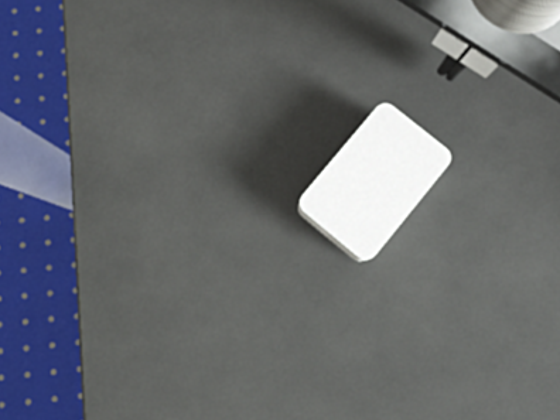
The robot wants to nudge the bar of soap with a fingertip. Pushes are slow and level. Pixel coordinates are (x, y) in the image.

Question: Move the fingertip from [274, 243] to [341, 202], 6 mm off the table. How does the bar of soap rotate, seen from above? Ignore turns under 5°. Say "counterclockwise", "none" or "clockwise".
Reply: none
